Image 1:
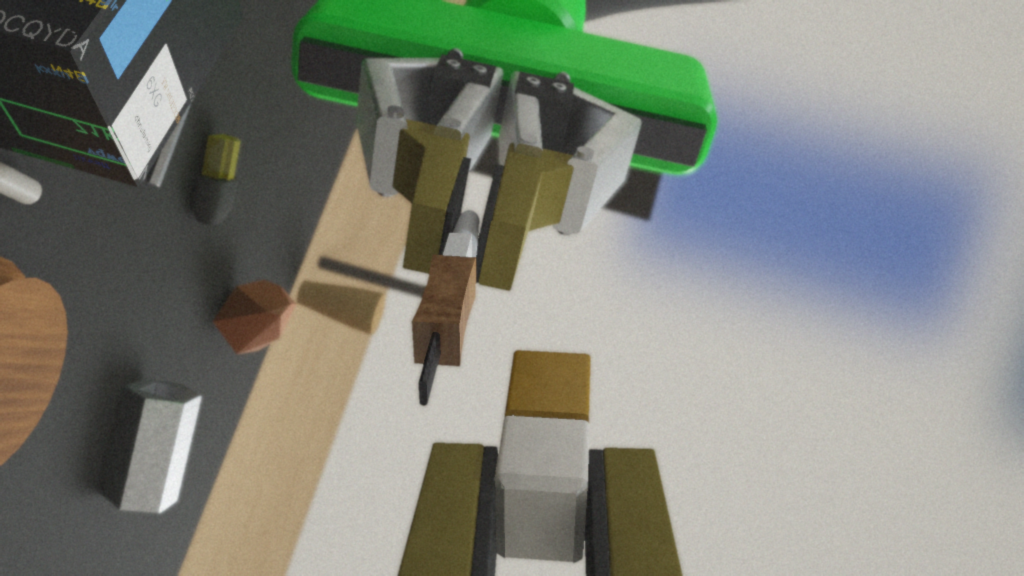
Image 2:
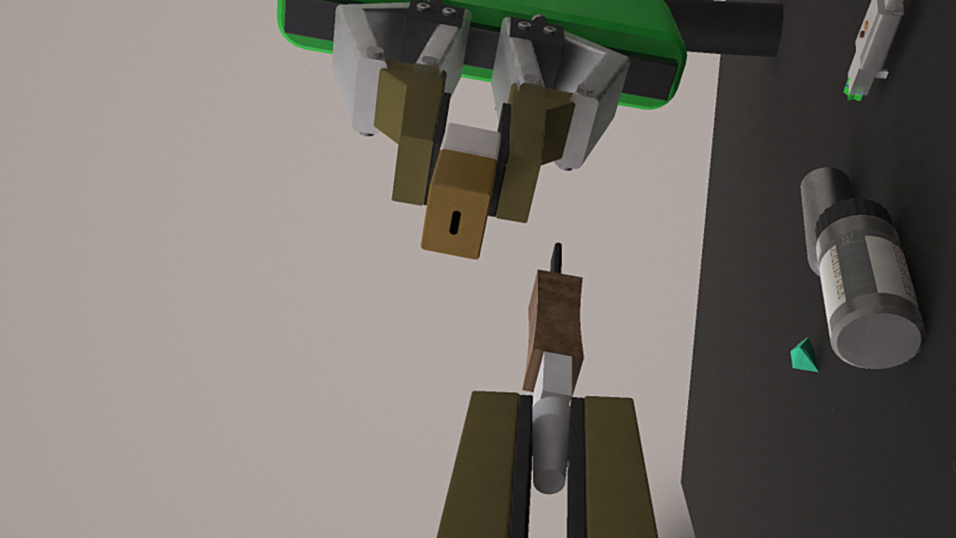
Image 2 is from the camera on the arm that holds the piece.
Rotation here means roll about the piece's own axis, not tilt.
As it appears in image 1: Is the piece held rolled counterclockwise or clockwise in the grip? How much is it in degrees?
10° counterclockwise
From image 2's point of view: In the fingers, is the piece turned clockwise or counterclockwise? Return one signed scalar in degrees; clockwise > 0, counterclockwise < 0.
10
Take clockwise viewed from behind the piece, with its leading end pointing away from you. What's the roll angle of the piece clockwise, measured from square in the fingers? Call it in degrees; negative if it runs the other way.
10
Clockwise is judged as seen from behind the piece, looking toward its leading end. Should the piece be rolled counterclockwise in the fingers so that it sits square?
Yes
